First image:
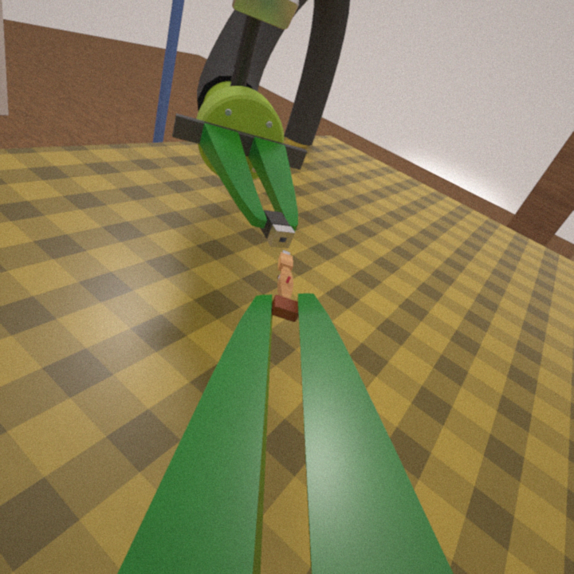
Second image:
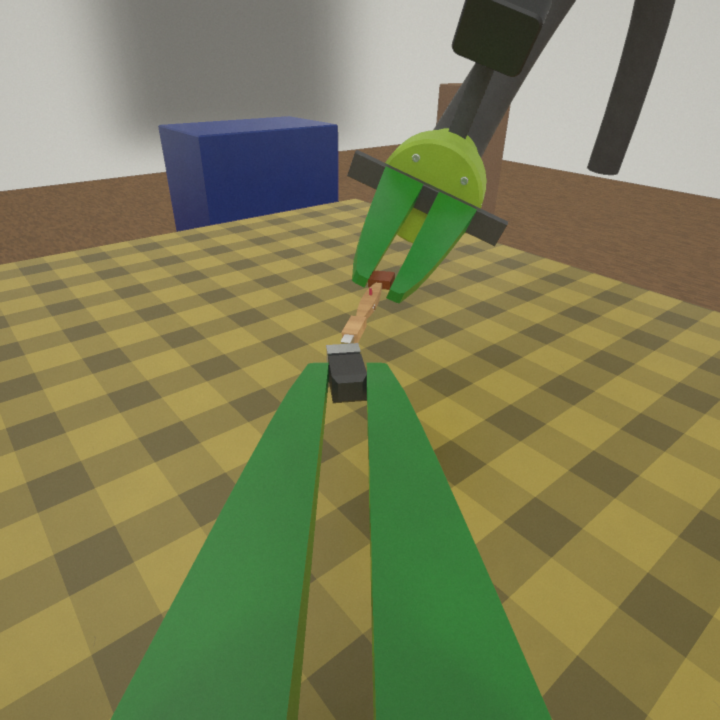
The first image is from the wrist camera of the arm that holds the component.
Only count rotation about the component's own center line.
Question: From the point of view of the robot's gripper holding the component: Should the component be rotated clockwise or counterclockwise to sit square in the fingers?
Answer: counterclockwise

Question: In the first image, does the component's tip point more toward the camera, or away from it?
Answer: away

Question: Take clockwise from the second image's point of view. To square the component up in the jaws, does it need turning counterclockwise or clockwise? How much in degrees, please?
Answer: clockwise, 23°
